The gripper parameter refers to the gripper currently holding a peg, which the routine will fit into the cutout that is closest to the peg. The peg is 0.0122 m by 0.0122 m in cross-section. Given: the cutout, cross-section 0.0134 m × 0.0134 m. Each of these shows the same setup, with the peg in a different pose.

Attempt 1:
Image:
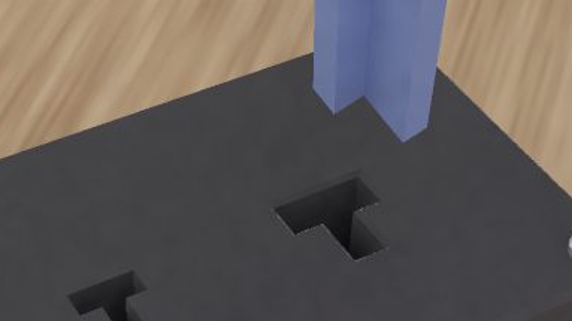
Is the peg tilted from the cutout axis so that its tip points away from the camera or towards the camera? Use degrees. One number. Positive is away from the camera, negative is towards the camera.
21

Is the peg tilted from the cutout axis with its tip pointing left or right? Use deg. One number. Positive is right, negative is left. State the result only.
1

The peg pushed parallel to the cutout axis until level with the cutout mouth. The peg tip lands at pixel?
[367, 232]

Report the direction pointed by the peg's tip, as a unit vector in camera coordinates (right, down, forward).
[0.05, 0.32, 0.94]

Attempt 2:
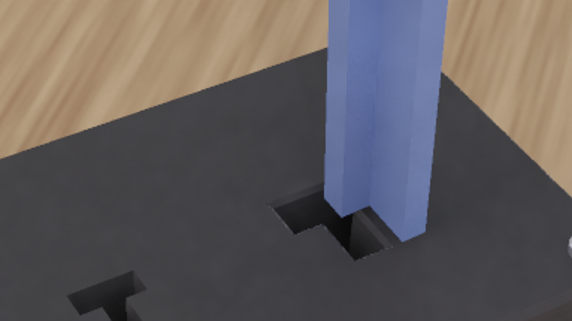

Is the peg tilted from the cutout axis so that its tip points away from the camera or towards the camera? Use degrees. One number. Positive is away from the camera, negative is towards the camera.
2

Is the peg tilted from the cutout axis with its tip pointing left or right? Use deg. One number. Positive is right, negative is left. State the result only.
3

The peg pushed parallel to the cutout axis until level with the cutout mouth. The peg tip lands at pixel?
[387, 214]

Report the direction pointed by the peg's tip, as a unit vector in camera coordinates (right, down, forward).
[0.04, 0.62, 0.78]

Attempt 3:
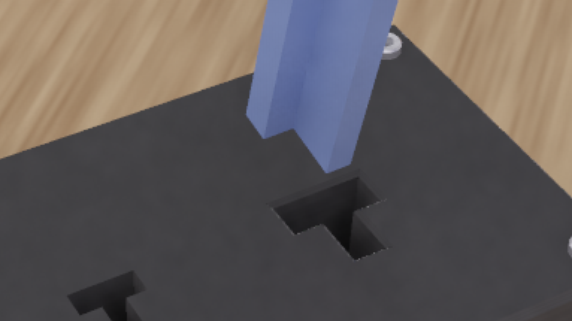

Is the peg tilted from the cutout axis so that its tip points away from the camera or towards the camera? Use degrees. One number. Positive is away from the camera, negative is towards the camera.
9

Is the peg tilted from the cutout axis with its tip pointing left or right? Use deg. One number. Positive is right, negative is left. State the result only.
-7

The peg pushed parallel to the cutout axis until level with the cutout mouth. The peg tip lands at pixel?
[305, 221]

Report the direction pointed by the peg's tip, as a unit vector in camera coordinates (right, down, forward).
[-0.11, 0.50, 0.86]

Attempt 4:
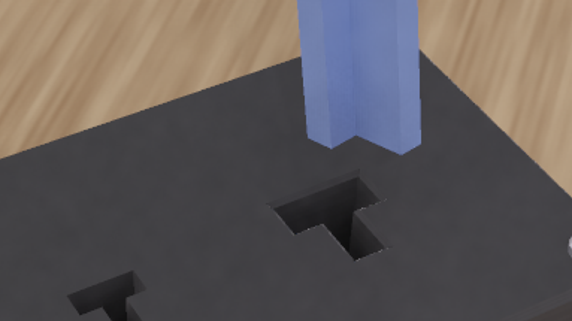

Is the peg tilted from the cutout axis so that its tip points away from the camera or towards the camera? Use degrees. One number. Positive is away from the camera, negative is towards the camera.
-10

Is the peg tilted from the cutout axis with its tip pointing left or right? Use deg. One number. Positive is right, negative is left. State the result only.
8

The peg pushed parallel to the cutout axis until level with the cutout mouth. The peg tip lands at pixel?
[366, 209]

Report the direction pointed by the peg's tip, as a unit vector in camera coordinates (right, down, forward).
[0.11, 0.77, 0.63]
